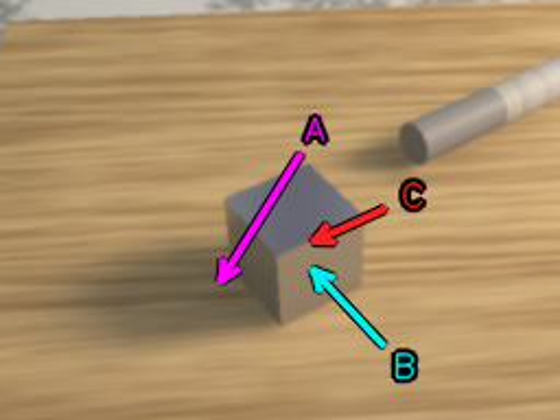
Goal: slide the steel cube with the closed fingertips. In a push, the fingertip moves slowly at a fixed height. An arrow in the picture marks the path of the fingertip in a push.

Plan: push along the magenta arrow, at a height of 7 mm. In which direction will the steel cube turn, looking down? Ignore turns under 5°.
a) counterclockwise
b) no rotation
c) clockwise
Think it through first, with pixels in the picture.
The push goes from [299, 155] to [221, 280].
In the picture, it goes mostly down.
The center of mass is at [295, 244]. Projected to the push's height, it's at [295, 262].
The push's line passes left of the center of mass.
Pushing down, left of the center of mass, turns it counterclockwise.
Answer: a
